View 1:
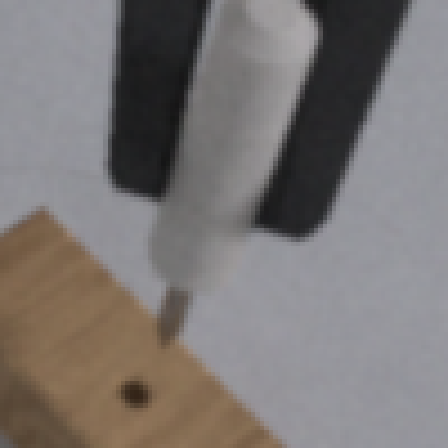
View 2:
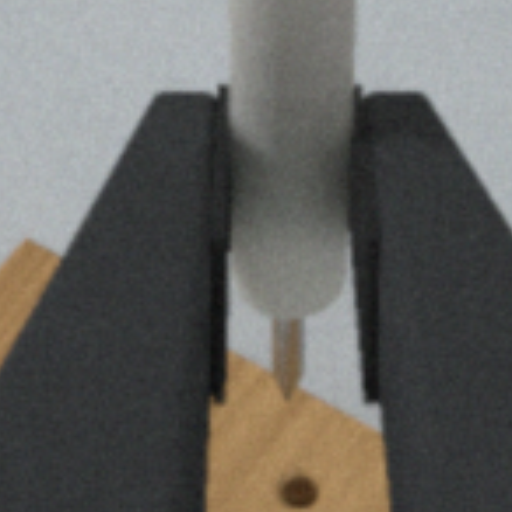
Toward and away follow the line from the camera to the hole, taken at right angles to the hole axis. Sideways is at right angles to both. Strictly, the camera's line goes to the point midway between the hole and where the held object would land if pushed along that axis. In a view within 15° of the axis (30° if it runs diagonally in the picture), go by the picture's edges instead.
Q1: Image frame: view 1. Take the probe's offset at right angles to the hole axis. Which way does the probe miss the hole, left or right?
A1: right

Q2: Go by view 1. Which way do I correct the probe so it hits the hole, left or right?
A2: left

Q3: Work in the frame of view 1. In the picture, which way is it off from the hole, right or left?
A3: right

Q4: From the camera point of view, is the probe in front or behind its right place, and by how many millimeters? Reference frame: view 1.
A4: In front, 1.1 mm

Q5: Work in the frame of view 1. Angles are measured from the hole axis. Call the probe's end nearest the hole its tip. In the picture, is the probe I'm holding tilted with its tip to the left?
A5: No

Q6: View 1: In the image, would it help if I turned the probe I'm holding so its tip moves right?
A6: No

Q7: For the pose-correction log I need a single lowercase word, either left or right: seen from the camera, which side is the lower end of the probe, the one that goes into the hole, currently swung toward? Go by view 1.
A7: right
